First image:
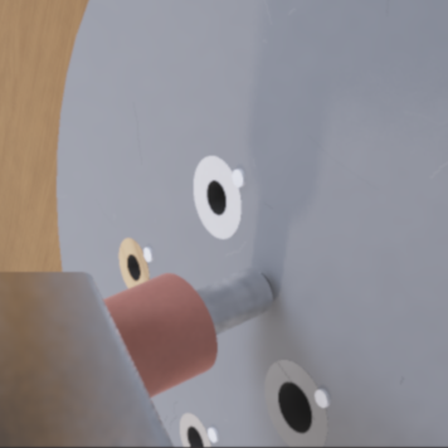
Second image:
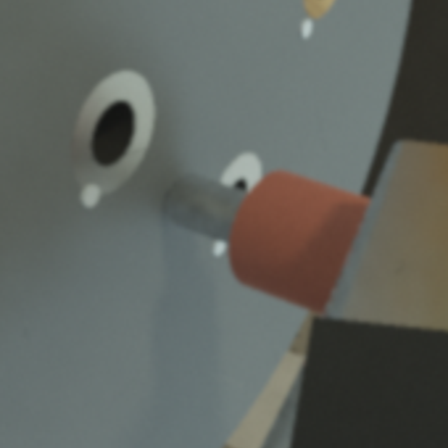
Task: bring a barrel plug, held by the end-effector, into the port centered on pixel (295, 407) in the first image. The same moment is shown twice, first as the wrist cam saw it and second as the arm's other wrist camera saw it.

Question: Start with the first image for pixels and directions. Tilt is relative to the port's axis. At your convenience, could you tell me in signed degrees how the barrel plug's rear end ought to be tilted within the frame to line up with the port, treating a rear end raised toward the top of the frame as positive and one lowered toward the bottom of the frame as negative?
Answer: +8°
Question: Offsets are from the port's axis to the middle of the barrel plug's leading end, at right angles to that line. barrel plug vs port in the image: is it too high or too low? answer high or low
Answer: high
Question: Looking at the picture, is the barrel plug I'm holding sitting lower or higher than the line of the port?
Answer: higher
